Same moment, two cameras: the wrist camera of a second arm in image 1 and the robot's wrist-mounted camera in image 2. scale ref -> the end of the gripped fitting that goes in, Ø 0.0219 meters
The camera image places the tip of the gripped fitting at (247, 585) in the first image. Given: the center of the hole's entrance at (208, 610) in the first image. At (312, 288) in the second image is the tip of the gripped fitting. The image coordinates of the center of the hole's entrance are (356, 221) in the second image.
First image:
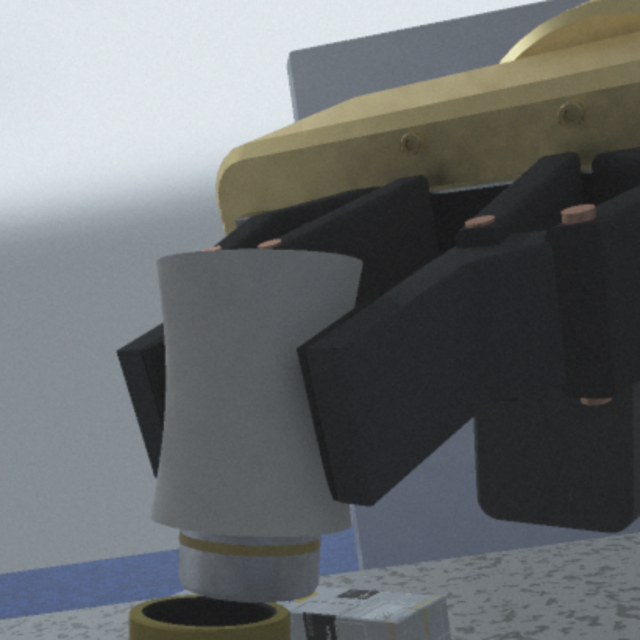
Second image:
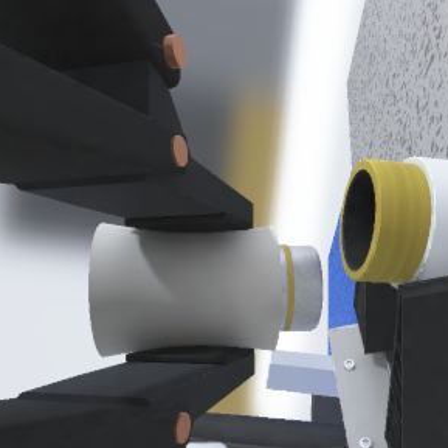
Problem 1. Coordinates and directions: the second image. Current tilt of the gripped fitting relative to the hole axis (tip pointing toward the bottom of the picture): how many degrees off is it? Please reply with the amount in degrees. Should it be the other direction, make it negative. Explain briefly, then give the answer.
Tip at (312, 288)
50 mm back along its center line: (105, 290)
If it were straight, that would be at (105, 279)
The difference has a component of 10.7 px toward the bottom of the picture
At about 4.25 px/mm, that's 10.7 / 4.25 = 2.5 mm
Its back end leans asin(2.5 / 50) = 3° that way, so its tip points toward the top of the picture
Final answer: -3

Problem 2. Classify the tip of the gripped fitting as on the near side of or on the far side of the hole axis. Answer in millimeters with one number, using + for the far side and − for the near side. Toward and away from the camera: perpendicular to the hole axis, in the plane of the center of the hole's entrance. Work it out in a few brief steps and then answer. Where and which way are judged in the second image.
The second image: tip at (312, 288), hole at (356, 221)
The first image: tip at (247, 585), hole at (208, 610)
Let g be the gap along the axis, d the offset away from the second image's camera, and s the offset downward in the second image
s ≈ 17.0 mm
In the second image it looks 9.6 mm out along the axis: 0.95 g + 0.32 d - 0.03 s = 9.6
In the first image it looks 6.2 mm across the axis (right is positive): -0.72 d + 0.7 s = 6.2
Solving: g = 8.0 mm, d = 7.9 mm
Final answer: +7.9

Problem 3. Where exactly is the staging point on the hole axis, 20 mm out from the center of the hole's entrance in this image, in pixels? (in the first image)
(207, 498)

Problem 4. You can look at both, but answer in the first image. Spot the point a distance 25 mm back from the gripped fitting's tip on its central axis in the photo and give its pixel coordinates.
(252, 427)

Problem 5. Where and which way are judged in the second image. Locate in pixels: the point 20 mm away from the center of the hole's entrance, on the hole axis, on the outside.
(274, 215)

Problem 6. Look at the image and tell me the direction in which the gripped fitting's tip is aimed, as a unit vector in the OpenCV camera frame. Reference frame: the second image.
[0.98, -0.01, 0.19]

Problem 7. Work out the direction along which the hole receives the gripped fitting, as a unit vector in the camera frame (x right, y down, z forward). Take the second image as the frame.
[0.98, 0.04, 0.19]

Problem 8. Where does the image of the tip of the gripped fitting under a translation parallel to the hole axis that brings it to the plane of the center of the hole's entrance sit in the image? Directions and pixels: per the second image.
(342, 289)

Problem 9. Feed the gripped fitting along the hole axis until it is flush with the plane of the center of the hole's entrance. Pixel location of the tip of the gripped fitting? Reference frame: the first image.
(248, 635)
